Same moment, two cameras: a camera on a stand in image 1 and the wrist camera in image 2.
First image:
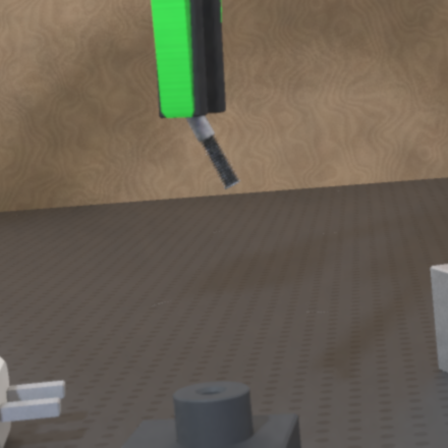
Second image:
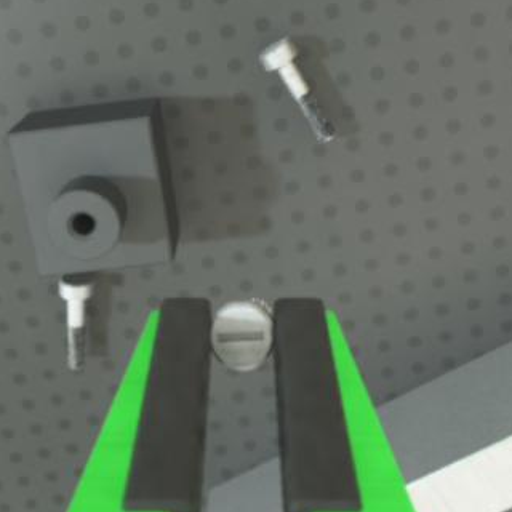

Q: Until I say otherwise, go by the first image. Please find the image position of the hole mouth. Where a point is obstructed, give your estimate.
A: [211, 390]

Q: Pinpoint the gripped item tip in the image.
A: [232, 185]

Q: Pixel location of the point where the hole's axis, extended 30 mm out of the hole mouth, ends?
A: [200, 261]

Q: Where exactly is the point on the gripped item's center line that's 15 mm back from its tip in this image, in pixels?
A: [205, 134]

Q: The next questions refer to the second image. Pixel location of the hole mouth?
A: [82, 226]

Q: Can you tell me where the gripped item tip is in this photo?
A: [257, 311]

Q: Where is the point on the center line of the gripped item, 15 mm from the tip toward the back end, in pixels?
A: [249, 323]

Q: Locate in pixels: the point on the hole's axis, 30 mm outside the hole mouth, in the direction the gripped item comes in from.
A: [50, 287]

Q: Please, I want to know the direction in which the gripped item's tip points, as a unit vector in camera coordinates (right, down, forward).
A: [0.10, 0.10, 0.99]

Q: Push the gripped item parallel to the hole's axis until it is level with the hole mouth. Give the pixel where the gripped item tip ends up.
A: [253, 216]

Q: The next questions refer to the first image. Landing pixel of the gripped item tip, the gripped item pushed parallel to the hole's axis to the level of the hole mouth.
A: [246, 351]

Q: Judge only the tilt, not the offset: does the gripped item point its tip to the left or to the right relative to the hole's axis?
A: Right

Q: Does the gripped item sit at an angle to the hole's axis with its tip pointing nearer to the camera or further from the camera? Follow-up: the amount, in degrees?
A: 2° nearer

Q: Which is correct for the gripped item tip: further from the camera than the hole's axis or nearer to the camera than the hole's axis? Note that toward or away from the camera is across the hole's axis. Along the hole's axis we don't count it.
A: Further

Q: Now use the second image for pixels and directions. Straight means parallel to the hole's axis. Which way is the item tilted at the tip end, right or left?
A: Right

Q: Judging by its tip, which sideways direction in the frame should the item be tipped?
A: Left
